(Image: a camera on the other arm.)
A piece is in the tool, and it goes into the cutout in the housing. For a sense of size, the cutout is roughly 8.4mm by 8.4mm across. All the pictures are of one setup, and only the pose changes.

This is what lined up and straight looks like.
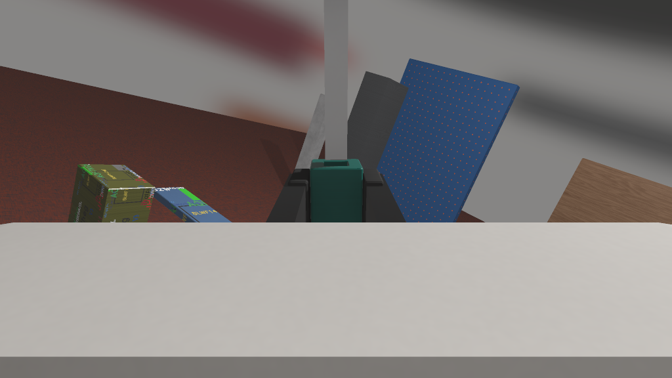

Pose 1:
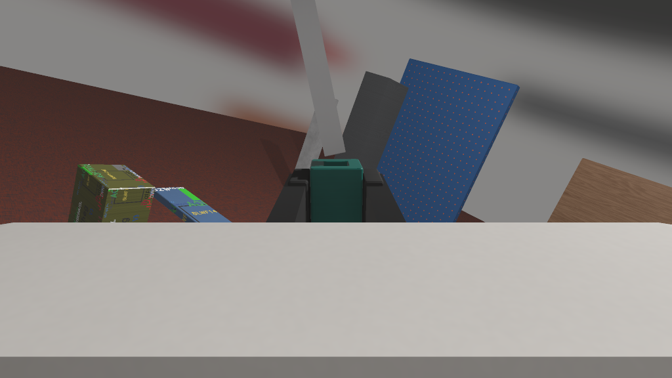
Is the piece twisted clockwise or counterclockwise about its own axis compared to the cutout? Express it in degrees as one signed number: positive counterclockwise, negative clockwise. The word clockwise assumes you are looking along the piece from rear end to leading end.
1

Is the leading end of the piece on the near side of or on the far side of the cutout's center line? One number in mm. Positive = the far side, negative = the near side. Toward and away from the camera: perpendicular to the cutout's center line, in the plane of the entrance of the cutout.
3

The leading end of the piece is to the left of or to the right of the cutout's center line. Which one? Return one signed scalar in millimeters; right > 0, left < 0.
0

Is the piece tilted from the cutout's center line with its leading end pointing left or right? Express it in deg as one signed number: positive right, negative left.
12

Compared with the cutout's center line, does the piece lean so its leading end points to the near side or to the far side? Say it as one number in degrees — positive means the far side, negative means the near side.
1

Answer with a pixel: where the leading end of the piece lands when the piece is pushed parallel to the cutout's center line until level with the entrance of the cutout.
(334, 161)

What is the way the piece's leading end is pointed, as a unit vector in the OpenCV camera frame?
[0.20, 0.94, 0.28]

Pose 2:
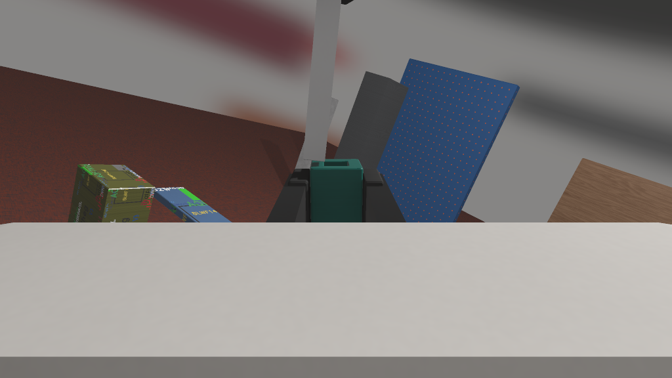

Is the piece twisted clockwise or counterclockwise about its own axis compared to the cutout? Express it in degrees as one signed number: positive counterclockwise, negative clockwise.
-1

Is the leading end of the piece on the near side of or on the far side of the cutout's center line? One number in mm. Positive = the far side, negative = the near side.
0

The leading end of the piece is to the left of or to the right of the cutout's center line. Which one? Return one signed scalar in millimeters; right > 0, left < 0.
-7

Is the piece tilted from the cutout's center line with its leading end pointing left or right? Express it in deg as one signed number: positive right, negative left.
-6

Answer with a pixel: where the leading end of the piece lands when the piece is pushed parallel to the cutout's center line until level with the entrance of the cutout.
(314, 163)

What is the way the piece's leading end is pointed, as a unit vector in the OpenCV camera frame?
[-0.11, 0.96, 0.26]

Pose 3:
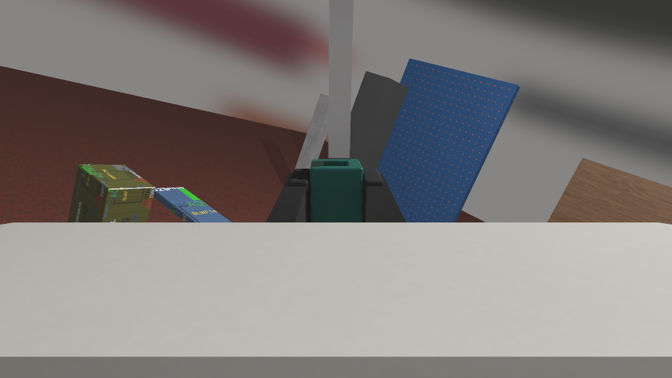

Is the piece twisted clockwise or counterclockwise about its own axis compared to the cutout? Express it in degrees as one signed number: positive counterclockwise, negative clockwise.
-1

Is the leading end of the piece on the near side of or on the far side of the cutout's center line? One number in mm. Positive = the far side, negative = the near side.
3

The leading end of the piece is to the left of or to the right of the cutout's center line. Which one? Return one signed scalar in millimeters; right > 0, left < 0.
1

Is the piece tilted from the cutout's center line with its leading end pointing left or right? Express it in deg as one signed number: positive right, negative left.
-1

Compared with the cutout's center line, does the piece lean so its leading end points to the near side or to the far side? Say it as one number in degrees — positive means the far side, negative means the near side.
3

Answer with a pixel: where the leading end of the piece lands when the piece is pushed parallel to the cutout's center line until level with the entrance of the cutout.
(338, 161)

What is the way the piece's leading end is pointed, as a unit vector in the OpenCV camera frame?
[-0.01, 0.95, 0.31]

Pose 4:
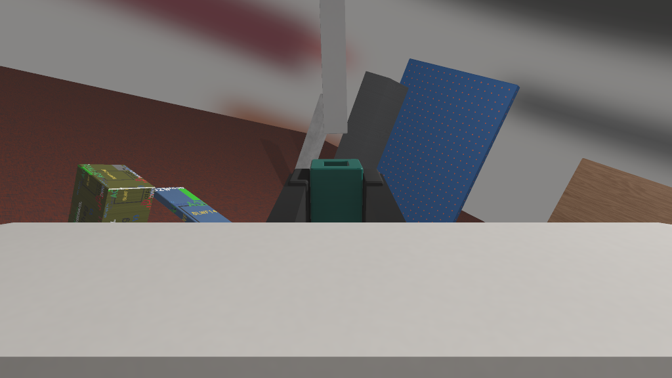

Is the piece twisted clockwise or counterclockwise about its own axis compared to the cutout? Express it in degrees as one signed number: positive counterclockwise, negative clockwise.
1

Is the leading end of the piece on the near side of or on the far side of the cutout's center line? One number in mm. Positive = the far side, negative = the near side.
-6

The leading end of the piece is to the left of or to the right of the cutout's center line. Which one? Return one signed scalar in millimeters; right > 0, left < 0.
0

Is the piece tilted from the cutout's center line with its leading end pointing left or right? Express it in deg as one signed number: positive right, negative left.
1

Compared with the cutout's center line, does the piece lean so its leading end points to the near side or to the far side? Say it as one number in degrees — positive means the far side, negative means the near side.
-3

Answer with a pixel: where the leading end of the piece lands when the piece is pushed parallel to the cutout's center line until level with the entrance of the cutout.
(335, 167)

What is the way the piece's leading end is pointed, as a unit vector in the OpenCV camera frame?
[0.03, 0.98, 0.20]

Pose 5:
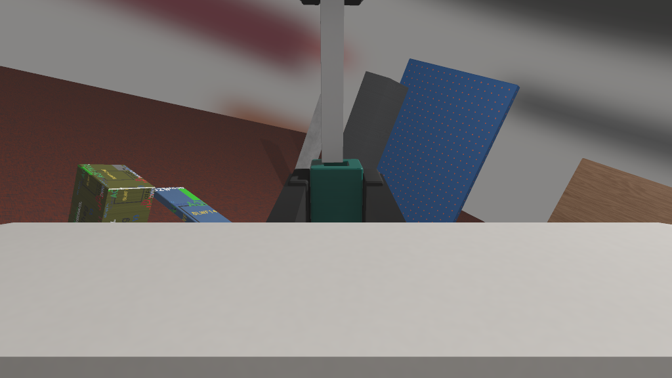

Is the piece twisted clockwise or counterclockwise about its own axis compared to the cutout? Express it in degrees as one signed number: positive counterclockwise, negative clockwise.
2

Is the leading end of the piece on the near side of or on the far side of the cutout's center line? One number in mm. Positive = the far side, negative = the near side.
4

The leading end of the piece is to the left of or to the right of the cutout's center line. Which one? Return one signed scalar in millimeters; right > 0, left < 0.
-1

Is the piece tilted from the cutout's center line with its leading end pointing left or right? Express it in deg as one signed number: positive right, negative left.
0

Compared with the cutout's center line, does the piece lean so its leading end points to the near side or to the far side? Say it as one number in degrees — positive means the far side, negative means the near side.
0

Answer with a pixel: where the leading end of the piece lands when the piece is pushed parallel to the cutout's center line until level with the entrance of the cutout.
(331, 161)

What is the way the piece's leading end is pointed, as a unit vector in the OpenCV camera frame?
[0.00, 0.97, 0.26]

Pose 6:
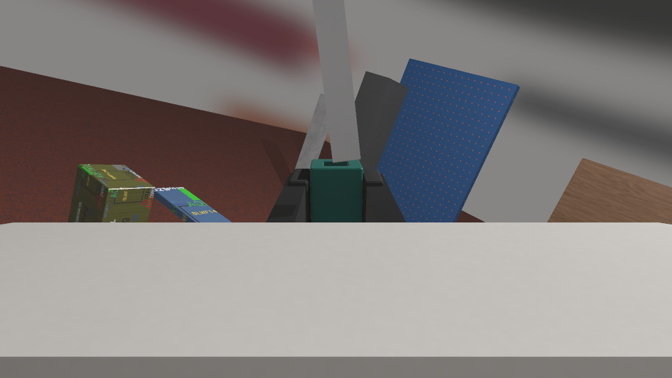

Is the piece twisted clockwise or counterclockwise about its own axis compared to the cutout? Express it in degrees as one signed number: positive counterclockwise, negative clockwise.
0

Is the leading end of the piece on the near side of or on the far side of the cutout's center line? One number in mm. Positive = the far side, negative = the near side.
-27

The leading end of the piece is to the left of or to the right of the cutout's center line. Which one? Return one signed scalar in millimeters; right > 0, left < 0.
3

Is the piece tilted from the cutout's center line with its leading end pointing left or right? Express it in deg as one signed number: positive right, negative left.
7

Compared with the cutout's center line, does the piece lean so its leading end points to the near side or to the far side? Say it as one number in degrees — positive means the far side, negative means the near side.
0

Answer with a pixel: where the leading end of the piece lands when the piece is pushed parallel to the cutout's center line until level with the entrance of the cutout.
(346, 182)

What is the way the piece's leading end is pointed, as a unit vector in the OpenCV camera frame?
[0.12, 0.96, 0.25]
